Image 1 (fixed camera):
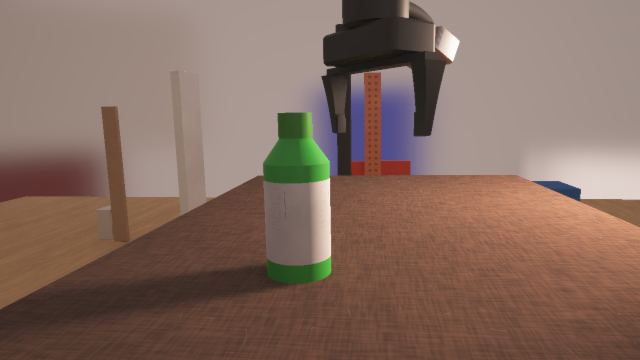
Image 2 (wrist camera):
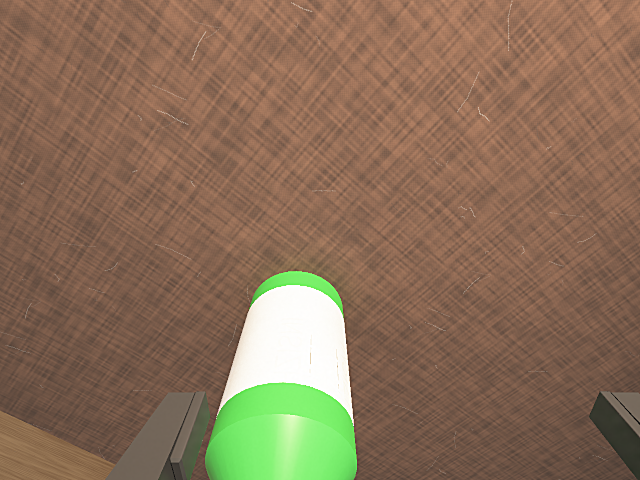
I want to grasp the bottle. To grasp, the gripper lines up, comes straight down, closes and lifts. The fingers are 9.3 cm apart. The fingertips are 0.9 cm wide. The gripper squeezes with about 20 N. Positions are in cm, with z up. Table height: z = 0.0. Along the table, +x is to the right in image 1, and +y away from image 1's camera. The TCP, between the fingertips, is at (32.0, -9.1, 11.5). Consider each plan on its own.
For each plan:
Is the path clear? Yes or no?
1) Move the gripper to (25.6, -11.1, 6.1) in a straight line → No
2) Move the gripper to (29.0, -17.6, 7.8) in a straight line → No
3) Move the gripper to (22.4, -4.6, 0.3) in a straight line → No
